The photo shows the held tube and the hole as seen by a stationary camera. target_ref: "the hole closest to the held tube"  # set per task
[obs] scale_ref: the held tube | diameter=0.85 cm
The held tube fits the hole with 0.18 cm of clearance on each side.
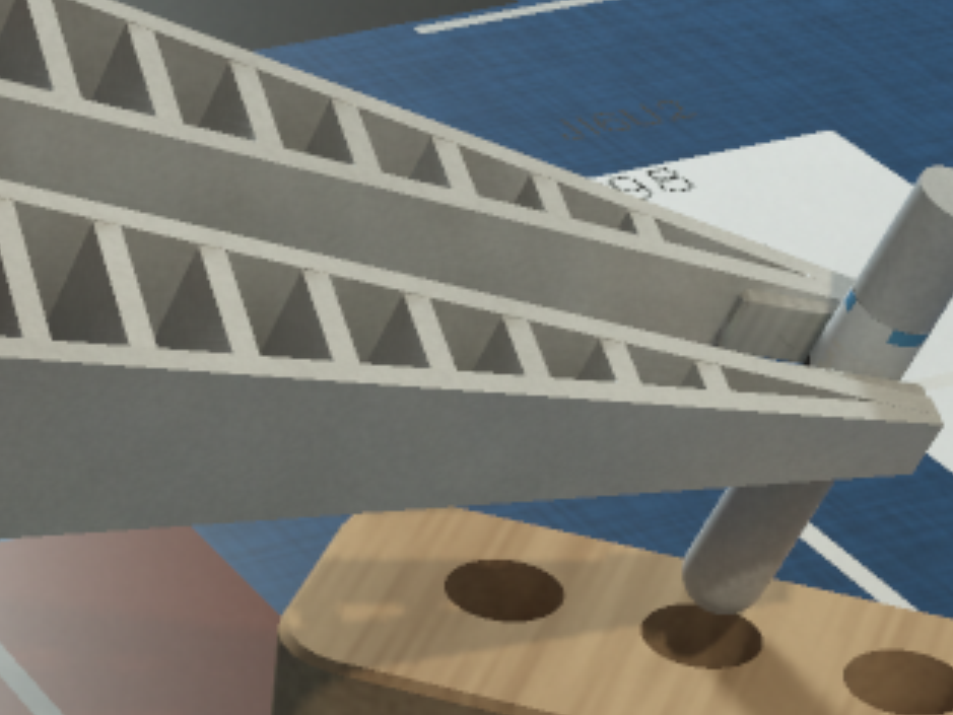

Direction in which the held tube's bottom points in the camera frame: [-0.31, 0.70, 0.64]
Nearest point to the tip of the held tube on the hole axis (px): (703, 622)
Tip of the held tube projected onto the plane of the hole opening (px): (704, 615)
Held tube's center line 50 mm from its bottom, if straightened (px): (773, 151)

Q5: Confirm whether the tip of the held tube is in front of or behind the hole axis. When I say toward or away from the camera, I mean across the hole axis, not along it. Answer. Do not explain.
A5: Behind

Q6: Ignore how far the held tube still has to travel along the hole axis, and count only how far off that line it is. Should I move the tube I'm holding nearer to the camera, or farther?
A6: I should move it nearer.
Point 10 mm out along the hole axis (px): (714, 550)
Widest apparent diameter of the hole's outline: 124 px
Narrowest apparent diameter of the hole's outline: 63 px
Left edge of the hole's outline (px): (640, 627)
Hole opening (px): (701, 635)
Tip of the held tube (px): (706, 602)
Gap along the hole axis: 1.6 mm

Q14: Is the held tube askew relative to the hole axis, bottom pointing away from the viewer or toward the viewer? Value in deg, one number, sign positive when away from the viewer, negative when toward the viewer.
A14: +5

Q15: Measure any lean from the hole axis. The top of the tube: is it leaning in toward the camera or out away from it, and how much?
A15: In toward the camera, 5 degrees
